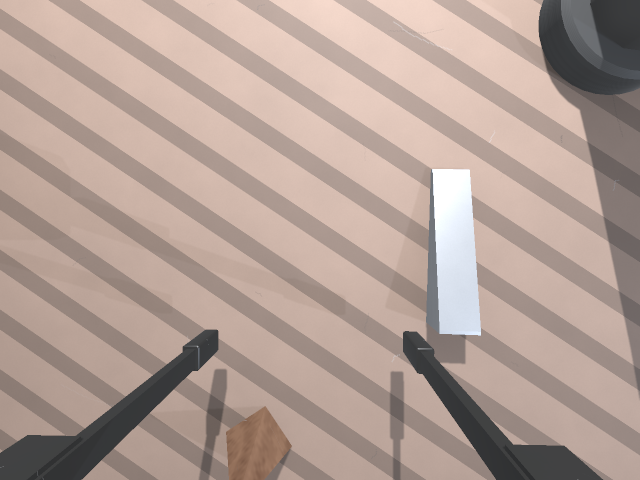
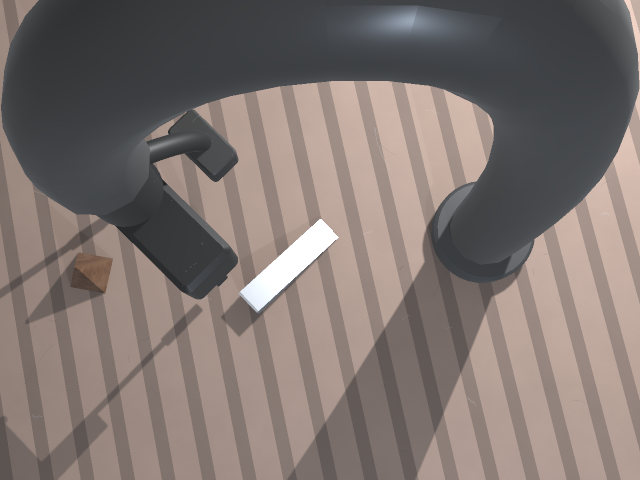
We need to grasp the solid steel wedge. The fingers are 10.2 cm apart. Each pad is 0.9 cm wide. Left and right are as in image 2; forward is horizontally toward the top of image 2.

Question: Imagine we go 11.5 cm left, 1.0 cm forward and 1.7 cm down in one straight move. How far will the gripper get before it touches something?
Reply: About 10.2 cm
